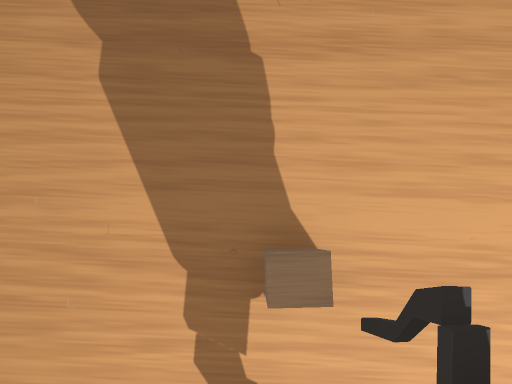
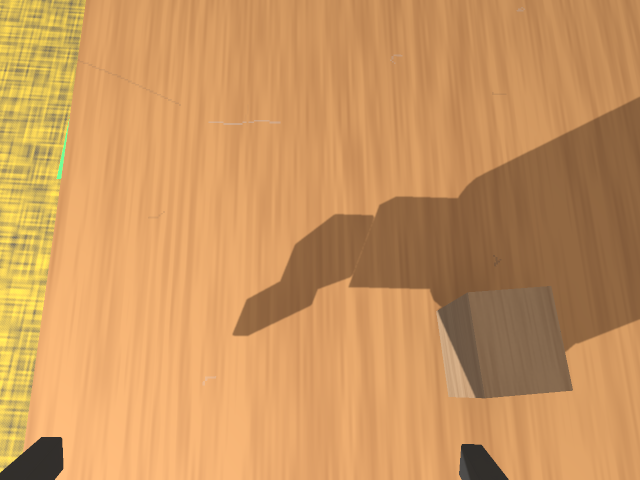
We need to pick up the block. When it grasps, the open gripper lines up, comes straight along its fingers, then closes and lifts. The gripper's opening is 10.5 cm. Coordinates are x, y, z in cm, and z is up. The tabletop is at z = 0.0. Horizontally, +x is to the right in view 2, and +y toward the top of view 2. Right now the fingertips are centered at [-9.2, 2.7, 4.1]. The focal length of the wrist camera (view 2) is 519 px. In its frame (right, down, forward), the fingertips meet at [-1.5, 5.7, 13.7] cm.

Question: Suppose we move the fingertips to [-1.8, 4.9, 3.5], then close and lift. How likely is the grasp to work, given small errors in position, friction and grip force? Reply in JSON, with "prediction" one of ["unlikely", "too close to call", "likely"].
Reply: {"prediction": "likely"}

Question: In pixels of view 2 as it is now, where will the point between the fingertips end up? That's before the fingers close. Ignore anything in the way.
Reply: [522, 373]

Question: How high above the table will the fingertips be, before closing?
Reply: 3.5 cm

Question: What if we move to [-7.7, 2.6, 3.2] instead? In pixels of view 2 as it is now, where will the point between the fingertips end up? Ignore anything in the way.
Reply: [316, 456]

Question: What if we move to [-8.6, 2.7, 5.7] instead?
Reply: [284, 465]
